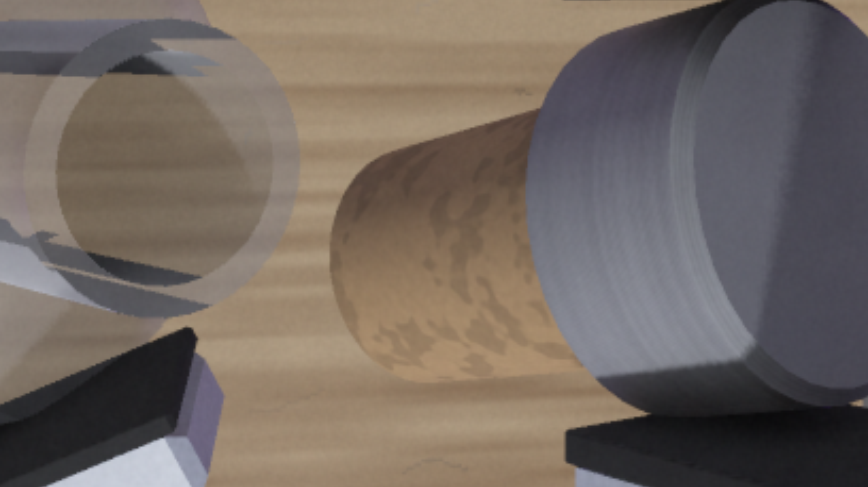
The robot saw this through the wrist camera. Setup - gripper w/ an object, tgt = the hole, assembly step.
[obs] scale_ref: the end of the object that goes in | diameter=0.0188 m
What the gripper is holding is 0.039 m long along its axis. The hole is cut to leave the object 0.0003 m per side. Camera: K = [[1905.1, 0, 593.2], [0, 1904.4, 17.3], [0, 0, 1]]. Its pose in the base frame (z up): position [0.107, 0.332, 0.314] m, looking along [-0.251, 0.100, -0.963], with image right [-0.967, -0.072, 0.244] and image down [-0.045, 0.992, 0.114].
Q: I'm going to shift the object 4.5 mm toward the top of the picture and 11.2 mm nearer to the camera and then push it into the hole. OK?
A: No. Swing the object's rear end 13° toward the bottom of the picture and 5° nearer to the camera, pivoting on its tip. Then make that move, and push it straight in.
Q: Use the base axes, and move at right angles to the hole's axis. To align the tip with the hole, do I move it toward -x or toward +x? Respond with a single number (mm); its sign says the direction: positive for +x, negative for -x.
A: 9.5
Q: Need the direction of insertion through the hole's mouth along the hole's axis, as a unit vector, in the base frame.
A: [0.41, 0.13, -0.90]
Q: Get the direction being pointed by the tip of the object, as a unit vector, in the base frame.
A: [0.50, 0.32, -0.80]
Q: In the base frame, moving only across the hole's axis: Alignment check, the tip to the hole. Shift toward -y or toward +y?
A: -y
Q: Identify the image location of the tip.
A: [423, 263]
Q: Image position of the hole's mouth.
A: [168, 168]
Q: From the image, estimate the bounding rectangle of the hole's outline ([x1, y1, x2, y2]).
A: [56, 51, 272, 286]
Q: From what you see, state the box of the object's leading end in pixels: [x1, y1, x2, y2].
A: [329, 148, 510, 382]
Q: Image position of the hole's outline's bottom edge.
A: [148, 285]
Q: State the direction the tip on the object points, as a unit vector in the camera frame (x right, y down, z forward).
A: [-0.70, 0.21, 0.68]
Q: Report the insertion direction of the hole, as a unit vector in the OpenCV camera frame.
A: [-0.62, 0.01, 0.78]
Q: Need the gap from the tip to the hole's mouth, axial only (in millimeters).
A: 22.5
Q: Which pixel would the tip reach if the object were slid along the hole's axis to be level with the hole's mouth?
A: [277, 238]
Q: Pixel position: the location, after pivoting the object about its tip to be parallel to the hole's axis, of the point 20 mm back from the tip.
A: [586, 291]
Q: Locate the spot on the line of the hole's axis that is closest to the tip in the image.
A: [307, 185]
